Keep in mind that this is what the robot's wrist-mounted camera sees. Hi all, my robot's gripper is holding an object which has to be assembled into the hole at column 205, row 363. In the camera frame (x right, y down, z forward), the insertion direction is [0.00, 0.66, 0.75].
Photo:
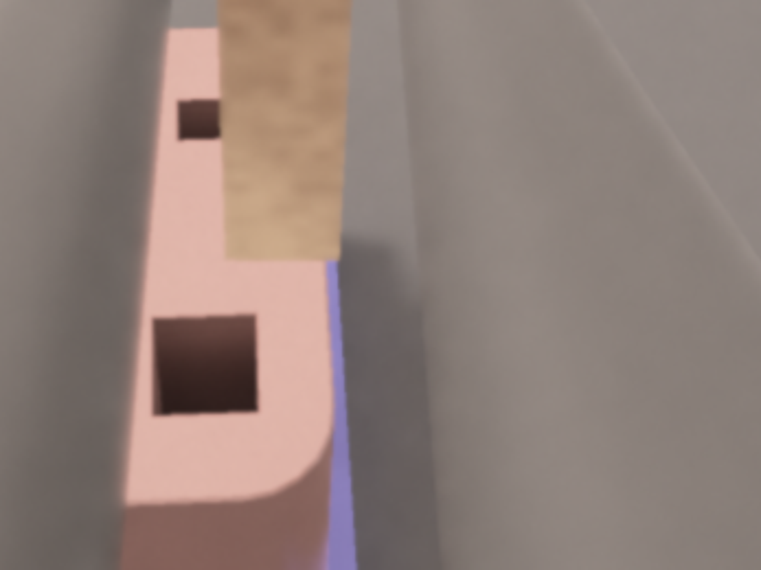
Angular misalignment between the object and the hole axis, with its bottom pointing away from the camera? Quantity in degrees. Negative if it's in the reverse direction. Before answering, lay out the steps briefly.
If it were straight, the object would be seen about 30° from end-on
It's seen about 31° from end-on
Its upper end leans 31 - 30 = 1° away from the camera, so its bottom points towards the camera
Answer: -1
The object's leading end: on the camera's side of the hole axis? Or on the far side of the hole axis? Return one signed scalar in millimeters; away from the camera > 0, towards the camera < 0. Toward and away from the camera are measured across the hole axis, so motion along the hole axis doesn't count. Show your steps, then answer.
Bottom at [282, 212], hole at [205, 363]
Gap along the axis ≈ 40.3 mm
Pushed straight in, it lands at [282, 429]
Its miss has a component of 68.8 px towards the camera
Scale that way ≈ 9.83 px/mm
Offset = 68.8 / 9.83 = 7.0 mm
Answer: -7.0
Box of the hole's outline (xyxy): [152, 313, 260, 415]
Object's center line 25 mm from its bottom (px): [283, 30]
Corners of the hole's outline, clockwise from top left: [152, 317], [256, 313], [260, 411], [152, 415]
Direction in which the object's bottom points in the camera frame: [-0.01, 0.67, 0.74]
